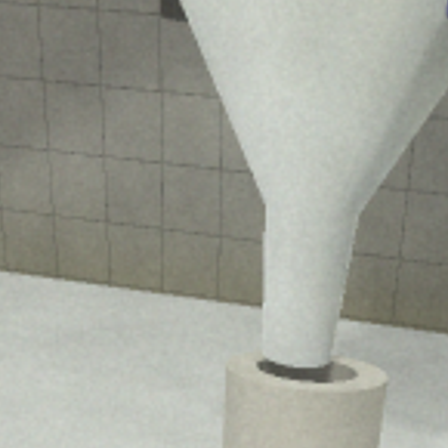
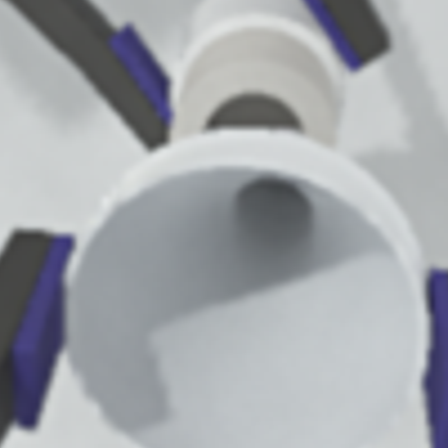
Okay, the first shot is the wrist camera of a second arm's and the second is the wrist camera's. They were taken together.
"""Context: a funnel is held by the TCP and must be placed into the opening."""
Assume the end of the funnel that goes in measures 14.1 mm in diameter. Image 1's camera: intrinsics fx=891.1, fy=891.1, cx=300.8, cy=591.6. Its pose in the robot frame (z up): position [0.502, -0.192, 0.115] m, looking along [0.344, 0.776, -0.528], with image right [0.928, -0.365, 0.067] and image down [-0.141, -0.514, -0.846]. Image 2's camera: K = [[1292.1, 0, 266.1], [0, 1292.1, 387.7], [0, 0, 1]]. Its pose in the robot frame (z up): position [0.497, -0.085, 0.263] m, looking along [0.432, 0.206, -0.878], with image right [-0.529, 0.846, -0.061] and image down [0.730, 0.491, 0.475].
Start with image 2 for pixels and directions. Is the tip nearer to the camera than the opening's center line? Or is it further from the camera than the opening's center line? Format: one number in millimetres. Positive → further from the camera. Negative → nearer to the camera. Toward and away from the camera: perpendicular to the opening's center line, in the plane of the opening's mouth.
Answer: 3.1

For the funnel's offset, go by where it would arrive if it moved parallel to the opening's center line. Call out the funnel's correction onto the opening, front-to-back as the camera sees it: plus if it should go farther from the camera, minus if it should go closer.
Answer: -3.1 mm

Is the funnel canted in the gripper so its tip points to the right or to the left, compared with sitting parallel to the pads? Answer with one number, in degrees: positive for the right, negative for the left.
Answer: 4

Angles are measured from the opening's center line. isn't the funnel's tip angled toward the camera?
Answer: no

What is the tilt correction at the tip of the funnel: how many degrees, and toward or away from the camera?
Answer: 3° toward the camera

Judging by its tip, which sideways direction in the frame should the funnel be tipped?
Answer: Left

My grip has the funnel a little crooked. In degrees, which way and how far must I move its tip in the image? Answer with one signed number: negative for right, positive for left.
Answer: 4°

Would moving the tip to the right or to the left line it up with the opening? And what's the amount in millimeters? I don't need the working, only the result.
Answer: Left, 5.0 mm

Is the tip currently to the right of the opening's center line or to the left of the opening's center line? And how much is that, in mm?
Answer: Right, 5.0 mm
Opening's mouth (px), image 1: (307, 369)
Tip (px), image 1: (296, 356)
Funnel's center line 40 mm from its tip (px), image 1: (326, 75)
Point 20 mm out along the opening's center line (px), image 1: (319, 234)
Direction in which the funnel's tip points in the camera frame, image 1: [-0.11, 0.84, 0.53]
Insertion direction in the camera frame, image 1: [-0.09, 0.88, 0.46]
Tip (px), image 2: (284, 164)
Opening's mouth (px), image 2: (254, 142)
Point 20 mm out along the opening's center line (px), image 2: (248, 195)
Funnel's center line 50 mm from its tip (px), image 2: (249, 304)
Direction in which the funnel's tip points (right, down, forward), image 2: [0.10, -0.49, 0.87]
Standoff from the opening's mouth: 0.6 mm
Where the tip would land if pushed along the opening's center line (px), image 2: (284, 163)
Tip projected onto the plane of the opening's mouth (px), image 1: (296, 360)
